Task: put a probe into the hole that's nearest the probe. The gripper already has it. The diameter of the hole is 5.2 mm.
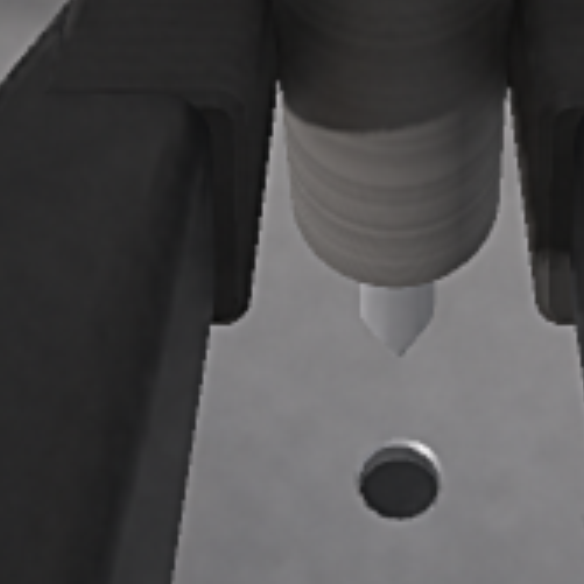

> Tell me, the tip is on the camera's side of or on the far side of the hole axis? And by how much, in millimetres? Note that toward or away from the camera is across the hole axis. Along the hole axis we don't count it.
0.6 mm to the camera's side

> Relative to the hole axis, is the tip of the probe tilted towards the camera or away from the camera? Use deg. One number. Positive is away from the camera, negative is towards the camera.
10

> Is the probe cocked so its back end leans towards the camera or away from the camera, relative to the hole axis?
towards
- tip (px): (397, 352)
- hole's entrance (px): (399, 479)
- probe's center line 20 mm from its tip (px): (395, 192)
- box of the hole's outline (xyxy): [359, 443, 439, 515]
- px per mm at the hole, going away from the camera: 14.0
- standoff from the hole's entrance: 14.9 mm
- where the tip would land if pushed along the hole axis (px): (397, 487)
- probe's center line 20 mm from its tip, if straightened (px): (398, 134)
